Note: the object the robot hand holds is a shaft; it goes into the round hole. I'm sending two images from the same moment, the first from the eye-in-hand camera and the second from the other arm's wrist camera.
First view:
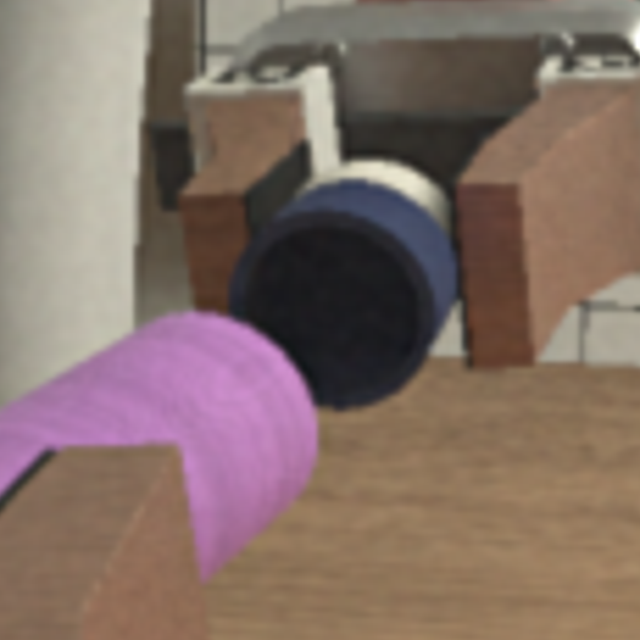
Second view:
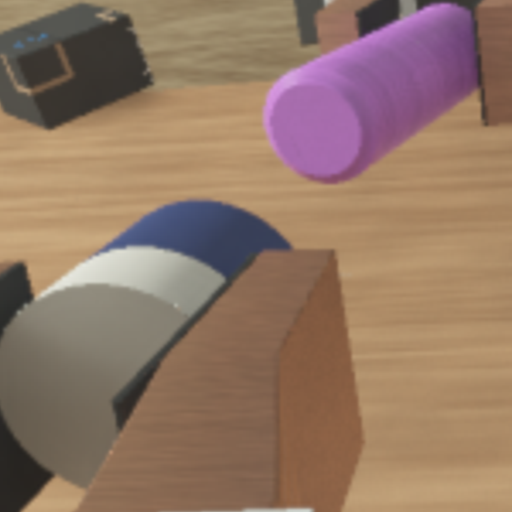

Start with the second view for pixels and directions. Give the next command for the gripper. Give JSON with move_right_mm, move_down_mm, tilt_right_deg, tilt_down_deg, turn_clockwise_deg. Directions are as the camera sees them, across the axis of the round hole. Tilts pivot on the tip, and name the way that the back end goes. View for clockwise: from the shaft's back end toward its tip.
{"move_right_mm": 2.2, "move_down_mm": 6.0, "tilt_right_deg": -10, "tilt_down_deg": 1, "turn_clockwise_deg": 0}
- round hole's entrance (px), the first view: (332, 312)
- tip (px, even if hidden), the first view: (219, 415)
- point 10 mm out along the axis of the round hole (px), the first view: (312, 338)
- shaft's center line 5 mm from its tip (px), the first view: (192, 435)
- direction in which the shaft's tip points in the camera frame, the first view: [0.17, -0.34, 0.92]
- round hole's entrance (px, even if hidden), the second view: (212, 294)
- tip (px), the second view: (315, 130)
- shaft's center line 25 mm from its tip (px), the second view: (379, 92)
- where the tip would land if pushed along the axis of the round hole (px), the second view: (185, 245)
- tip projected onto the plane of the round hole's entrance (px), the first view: (343, 257)
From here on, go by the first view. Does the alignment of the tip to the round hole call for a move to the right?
no
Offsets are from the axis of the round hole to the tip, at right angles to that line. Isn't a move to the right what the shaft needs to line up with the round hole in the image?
No
